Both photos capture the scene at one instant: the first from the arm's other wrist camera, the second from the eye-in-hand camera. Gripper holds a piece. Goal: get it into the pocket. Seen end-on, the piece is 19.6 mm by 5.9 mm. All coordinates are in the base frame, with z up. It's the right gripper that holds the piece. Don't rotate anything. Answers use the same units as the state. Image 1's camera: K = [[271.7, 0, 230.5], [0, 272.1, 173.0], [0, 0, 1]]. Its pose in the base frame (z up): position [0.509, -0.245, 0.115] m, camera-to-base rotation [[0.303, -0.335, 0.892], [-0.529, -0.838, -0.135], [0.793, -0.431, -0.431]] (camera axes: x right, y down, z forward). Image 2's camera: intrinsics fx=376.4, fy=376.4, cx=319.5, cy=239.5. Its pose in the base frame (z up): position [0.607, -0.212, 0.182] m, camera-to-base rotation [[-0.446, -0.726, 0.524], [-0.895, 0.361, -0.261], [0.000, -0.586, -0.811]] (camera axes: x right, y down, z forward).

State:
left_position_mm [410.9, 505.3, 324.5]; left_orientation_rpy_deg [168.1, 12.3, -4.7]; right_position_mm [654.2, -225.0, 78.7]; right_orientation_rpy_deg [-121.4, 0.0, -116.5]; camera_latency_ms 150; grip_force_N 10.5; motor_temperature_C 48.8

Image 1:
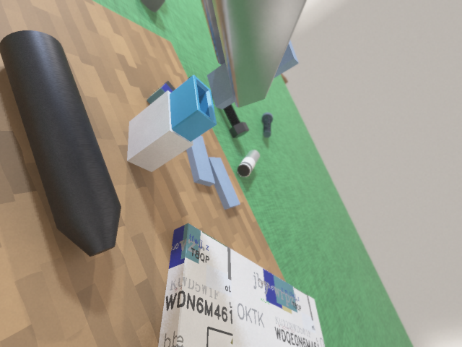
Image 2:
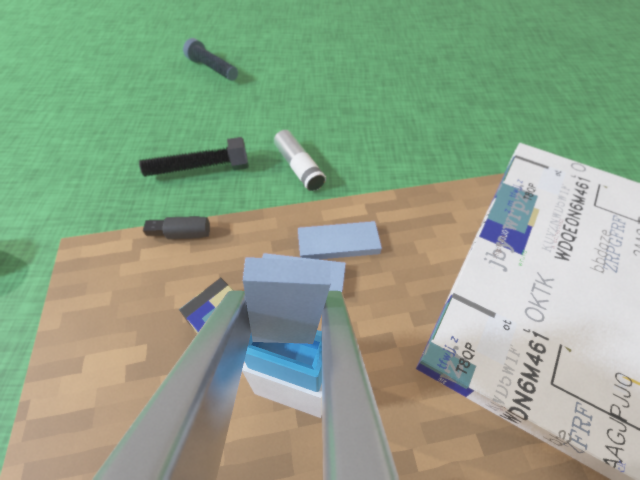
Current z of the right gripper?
78.7

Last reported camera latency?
150 ms
